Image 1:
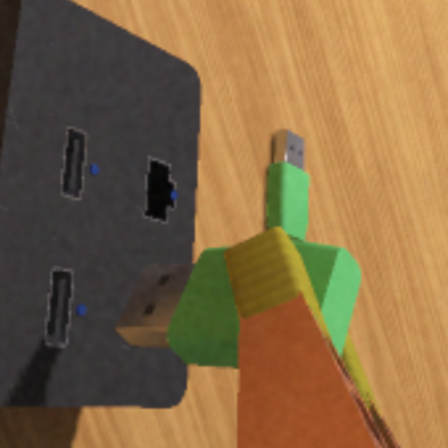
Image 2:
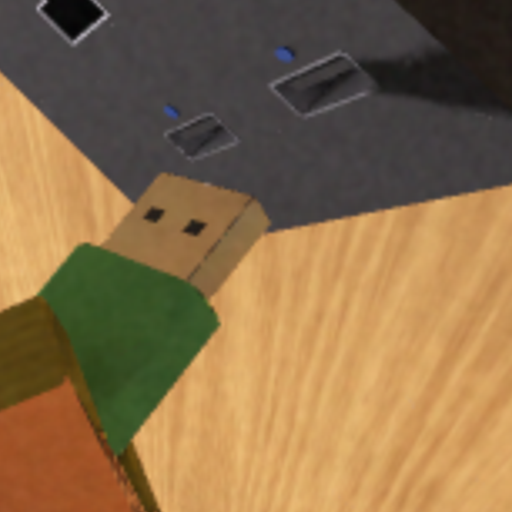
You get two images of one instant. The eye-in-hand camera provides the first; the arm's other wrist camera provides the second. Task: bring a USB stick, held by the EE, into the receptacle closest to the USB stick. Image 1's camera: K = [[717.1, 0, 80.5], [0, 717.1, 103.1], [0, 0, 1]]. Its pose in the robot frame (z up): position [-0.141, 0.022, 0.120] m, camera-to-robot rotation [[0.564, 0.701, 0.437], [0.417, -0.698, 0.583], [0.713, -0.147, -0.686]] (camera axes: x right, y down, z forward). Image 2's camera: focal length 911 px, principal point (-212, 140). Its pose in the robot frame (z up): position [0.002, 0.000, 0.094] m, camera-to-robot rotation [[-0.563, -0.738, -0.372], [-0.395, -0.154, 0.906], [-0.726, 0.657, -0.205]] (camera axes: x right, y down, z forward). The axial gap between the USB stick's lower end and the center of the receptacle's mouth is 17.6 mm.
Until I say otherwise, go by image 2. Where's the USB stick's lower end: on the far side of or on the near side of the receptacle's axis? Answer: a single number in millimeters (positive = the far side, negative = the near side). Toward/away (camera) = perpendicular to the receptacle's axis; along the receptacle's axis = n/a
+1.1
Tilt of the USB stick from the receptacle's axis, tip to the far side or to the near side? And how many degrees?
Near side, 4°
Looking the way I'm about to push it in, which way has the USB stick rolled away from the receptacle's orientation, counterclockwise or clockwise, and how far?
Clockwise, 31°.
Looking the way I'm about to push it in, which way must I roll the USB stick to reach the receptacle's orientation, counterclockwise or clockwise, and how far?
Counterclockwise, 31°.
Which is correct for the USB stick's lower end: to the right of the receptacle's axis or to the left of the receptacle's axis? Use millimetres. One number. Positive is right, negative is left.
-0.3
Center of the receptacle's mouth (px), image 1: (59, 306)
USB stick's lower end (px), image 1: (137, 304)
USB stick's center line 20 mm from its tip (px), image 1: (242, 304)
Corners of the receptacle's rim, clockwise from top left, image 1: (53, 269), (72, 272), (65, 344), (45, 343)
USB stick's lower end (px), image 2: (214, 195)
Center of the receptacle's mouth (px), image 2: (321, 86)
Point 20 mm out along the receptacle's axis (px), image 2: (205, 208)
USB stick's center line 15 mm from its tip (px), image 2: (130, 300)
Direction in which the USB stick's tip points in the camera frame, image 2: [0.67, -0.72, 0.17]
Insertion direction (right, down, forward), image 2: [0.73, -0.66, 0.20]
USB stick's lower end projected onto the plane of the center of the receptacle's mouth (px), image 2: (314, 89)
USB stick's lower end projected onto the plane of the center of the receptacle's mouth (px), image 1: (60, 300)
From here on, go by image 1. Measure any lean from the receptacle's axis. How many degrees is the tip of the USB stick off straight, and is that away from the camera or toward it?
5°, away from the camera
